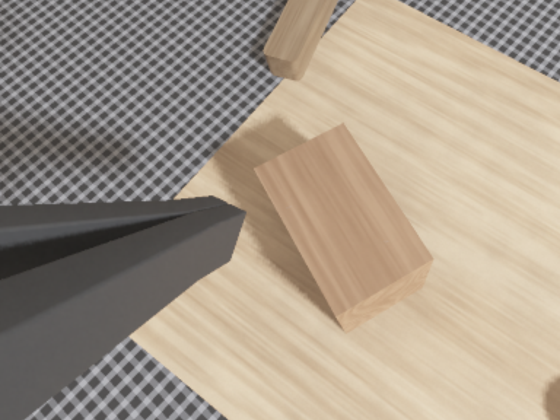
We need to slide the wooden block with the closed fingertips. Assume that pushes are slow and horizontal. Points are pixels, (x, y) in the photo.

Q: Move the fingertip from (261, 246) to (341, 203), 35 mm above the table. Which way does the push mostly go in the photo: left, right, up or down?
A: right

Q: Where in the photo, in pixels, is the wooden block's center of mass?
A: (344, 233)

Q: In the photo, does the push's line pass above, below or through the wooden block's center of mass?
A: Above it

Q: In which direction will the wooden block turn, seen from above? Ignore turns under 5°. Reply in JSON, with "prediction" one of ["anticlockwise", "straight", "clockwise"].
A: {"prediction": "clockwise"}
